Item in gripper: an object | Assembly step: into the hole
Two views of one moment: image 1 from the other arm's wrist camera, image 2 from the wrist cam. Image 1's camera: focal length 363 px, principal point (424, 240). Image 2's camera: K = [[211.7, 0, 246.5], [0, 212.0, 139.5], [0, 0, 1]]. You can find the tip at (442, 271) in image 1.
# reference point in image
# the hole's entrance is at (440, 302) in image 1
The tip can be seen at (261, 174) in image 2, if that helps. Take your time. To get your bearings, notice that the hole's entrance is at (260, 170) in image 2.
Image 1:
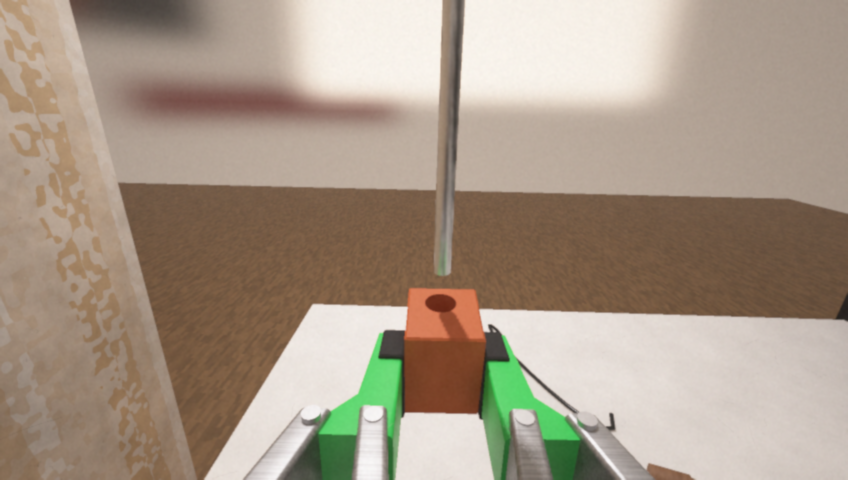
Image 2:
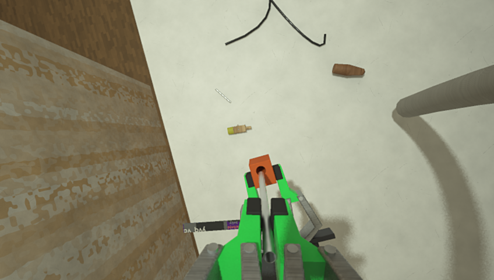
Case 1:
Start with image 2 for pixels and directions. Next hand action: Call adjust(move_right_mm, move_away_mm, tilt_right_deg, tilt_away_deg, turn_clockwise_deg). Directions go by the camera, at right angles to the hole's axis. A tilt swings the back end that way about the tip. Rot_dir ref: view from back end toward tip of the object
adjust(0.0, 0.0, 0, 0, 0)
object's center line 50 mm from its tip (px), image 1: (449, 110)
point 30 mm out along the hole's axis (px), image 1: (444, 222)
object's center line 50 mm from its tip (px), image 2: (263, 191)
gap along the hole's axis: 13 mm
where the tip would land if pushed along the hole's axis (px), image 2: (260, 170)
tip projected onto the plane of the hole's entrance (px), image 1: (440, 302)
